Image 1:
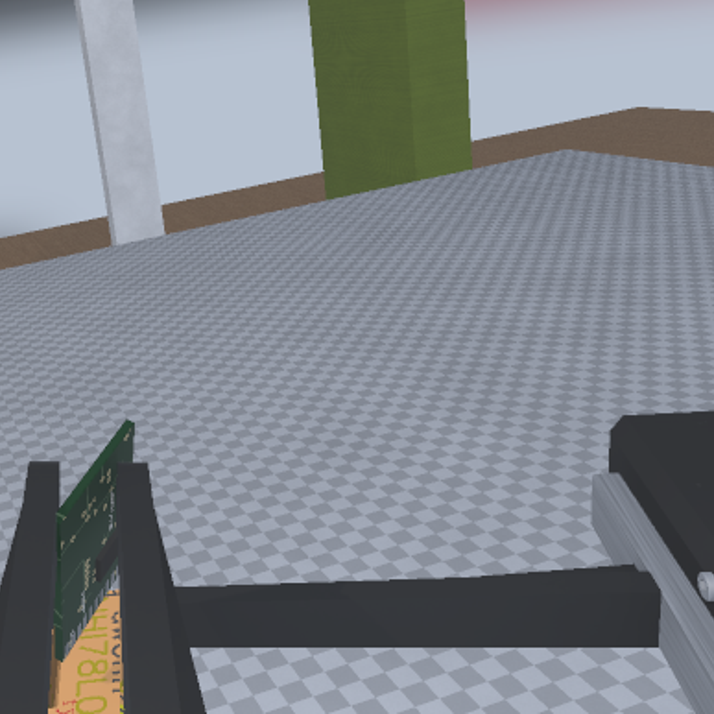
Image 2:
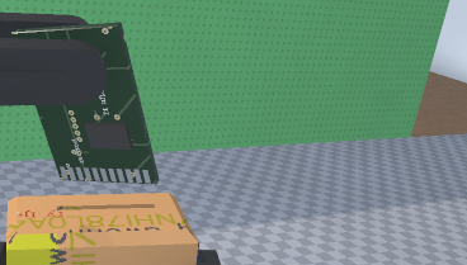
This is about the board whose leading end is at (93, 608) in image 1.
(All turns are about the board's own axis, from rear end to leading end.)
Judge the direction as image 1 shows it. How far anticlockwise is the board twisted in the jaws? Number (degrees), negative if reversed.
-30

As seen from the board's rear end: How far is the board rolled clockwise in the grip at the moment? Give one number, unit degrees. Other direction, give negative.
+30

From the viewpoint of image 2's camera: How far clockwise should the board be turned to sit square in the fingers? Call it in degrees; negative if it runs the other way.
-30

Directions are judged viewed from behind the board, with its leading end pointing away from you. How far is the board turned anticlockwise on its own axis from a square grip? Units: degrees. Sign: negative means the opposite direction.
-30

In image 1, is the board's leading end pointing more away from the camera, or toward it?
Away
